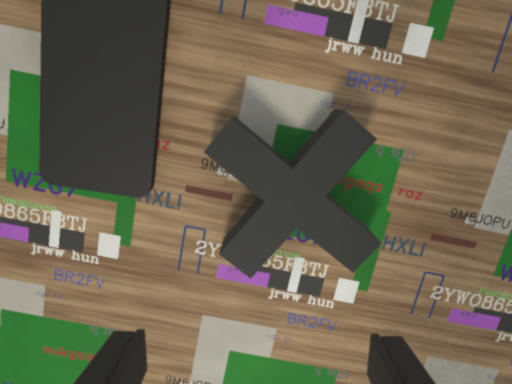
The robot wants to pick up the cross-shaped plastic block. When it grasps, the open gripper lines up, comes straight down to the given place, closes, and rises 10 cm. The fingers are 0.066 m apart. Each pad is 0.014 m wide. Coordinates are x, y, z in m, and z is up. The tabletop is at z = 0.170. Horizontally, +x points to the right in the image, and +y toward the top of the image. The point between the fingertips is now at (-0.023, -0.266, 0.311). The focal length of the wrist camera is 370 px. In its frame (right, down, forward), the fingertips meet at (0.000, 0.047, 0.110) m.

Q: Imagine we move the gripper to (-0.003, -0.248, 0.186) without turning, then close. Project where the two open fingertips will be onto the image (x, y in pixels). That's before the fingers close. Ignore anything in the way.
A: (239, 192) and (346, 194)

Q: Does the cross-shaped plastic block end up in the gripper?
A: Yes

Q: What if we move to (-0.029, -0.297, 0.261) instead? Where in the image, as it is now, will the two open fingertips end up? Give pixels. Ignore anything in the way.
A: (171, 337) and (319, 340)

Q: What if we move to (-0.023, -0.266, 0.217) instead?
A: (198, 236) and (319, 239)

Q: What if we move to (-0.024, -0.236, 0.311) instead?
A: (135, 257) and (371, 261)

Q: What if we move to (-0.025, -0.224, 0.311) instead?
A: (129, 216) and (372, 220)

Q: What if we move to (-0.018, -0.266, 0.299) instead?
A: (173, 325) and (374, 329)

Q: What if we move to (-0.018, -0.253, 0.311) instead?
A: (160, 310) and (388, 314)

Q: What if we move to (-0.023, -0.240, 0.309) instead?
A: (141, 267) and (373, 271)
